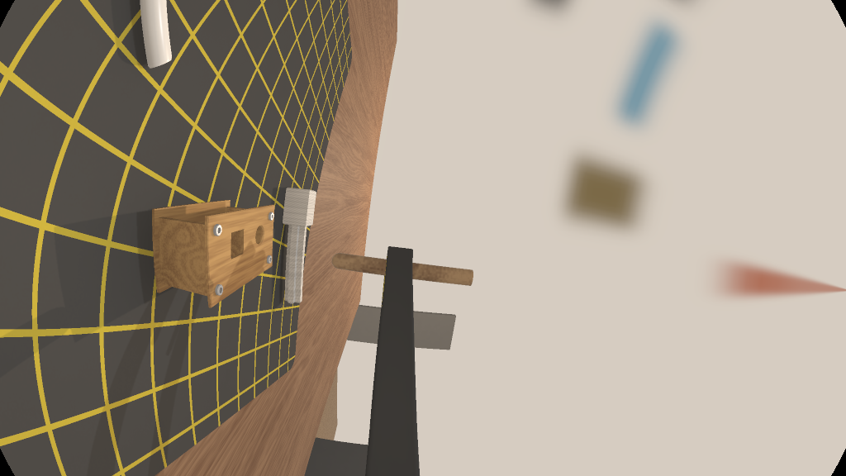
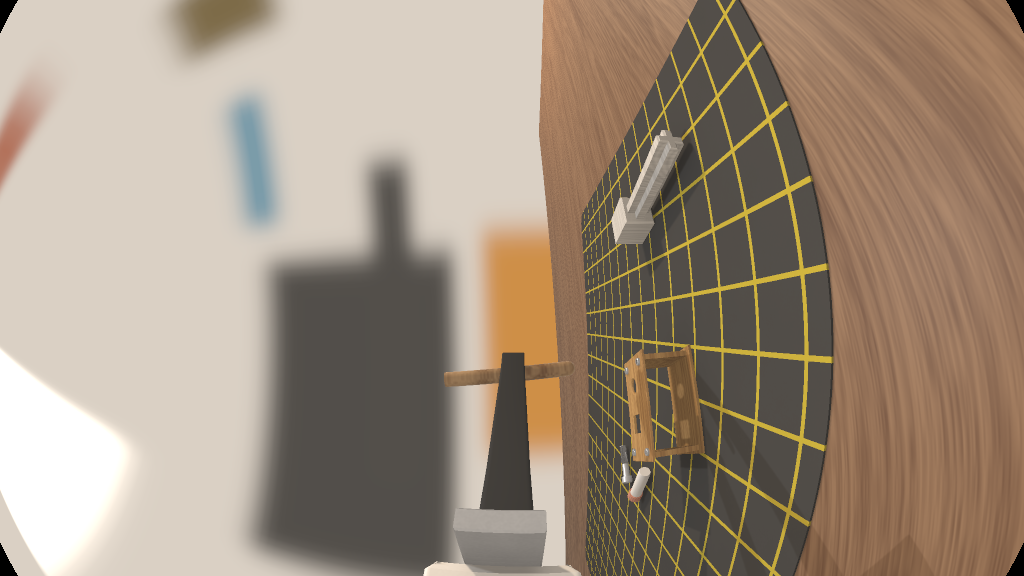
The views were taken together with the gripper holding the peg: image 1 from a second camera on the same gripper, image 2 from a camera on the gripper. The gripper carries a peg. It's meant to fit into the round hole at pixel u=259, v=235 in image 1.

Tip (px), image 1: x=332, y=259
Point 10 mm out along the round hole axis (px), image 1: x=278, y=237
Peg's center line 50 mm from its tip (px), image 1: x=431, y=273
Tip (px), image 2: x=574, y=367
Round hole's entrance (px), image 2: x=633, y=386
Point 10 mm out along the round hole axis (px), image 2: x=616, y=387
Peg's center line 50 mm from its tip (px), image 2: x=482, y=377
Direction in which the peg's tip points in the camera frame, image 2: [1.00, -0.09, 0.01]
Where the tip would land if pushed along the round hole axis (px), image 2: x=636, y=363
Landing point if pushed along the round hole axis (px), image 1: x=268, y=250

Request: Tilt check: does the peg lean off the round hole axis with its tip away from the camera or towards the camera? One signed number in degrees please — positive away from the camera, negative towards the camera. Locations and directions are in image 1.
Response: 4

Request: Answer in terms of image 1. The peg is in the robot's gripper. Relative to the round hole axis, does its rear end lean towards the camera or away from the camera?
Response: Towards

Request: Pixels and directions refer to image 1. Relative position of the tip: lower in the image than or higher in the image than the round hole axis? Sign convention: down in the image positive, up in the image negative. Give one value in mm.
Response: 7

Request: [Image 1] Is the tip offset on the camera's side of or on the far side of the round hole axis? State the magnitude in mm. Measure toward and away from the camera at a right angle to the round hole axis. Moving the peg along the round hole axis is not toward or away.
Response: Far side, 13 mm

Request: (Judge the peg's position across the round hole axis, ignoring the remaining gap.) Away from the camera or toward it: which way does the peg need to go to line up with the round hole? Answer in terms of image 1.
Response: toward

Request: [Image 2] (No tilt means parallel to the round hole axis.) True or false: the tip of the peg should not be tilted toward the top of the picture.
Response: True
